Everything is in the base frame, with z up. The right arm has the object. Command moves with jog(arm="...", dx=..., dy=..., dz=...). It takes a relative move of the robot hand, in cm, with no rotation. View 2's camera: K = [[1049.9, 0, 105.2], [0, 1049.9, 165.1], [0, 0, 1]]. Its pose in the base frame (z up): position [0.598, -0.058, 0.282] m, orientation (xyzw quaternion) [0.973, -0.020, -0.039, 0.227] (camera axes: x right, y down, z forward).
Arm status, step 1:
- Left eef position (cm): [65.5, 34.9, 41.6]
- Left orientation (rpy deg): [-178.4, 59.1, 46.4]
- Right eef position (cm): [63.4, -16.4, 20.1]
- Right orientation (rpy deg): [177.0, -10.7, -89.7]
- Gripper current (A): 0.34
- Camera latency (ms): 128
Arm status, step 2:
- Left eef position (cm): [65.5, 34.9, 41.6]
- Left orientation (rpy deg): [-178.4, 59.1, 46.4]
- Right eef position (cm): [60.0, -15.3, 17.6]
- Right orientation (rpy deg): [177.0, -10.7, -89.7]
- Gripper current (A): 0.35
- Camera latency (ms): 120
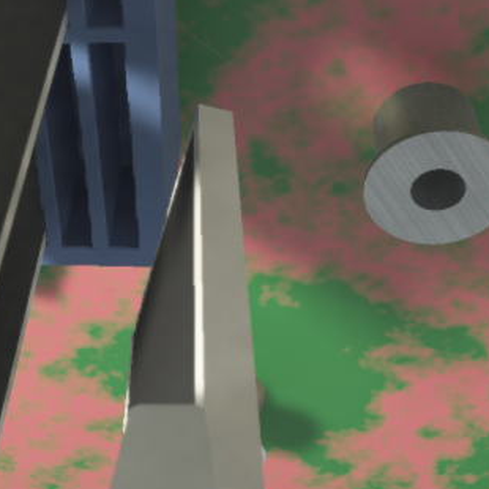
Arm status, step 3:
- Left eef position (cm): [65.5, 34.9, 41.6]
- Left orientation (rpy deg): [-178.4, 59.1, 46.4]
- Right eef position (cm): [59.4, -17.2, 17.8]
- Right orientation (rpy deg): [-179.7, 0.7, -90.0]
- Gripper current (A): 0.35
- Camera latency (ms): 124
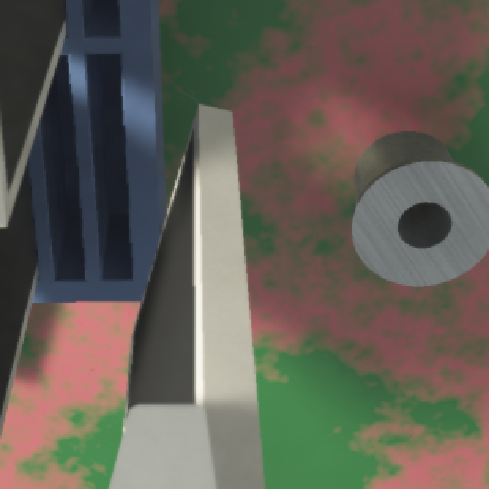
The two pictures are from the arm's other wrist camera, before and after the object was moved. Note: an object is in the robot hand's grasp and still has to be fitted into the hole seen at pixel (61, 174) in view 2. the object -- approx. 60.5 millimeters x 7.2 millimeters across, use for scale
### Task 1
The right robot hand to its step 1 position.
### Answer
jog(arm="right", dx=4.0, dy=0.8, dz=2.3)

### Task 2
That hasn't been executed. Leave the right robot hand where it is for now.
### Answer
jog(arm="right", dx=0.0, dy=0.0, dz=0.0)
